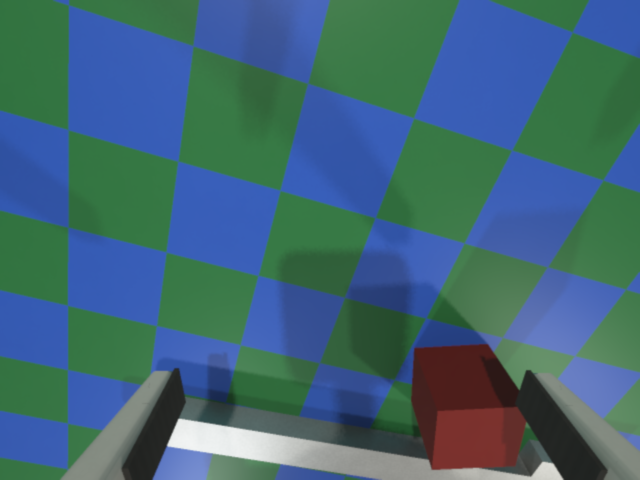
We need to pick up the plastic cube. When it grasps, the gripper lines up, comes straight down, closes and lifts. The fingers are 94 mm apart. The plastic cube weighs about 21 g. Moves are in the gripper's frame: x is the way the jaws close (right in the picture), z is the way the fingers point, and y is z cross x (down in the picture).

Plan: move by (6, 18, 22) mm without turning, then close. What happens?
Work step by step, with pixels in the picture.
Open fingertips: (228, 373) and (489, 375)
Their height above the table: 12 mm
Way in: a finger hits the plastic cube at (508, 425).
Answer: A finger hits the plastic cube on the way in.
